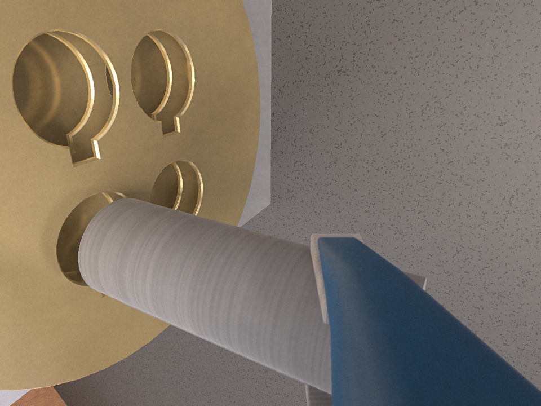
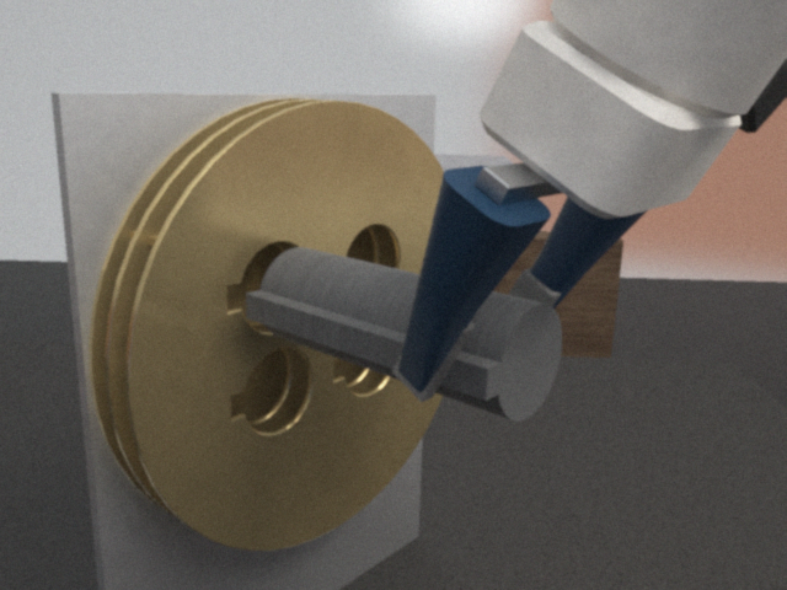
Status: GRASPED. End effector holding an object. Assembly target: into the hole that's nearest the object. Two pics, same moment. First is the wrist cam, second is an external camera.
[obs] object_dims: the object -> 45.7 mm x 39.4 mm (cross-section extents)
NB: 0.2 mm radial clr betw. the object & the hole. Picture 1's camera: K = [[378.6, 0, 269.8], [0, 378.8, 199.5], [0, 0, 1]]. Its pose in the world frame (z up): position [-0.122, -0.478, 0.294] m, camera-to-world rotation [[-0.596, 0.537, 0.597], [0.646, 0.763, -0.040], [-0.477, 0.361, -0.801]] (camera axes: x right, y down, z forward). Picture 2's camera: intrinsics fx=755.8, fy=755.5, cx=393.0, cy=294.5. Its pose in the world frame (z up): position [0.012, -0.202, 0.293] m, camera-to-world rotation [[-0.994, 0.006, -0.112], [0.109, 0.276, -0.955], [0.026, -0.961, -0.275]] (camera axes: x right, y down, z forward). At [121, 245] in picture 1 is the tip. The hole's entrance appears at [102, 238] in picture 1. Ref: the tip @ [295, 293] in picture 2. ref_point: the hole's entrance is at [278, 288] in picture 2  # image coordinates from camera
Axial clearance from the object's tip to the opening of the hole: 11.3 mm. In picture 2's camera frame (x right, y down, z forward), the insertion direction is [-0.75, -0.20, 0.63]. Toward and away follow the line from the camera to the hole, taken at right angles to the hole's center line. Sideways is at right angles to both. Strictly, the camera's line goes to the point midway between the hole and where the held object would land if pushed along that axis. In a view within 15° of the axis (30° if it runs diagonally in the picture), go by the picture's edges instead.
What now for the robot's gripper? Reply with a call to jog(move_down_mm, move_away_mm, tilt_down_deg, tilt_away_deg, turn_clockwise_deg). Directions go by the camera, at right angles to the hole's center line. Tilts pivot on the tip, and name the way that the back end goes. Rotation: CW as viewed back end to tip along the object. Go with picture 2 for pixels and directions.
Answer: jog(0.0, 0.0, 0, 0, 0)
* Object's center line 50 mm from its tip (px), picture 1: [221, 280]
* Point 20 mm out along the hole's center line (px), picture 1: [137, 250]
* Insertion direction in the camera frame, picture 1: [-0.88, -0.20, 0.43]
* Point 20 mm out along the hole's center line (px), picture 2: [309, 297]
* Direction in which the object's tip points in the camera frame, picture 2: [-0.75, -0.20, 0.63]
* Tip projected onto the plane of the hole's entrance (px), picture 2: [278, 288]
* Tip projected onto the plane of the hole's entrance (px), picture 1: [102, 238]
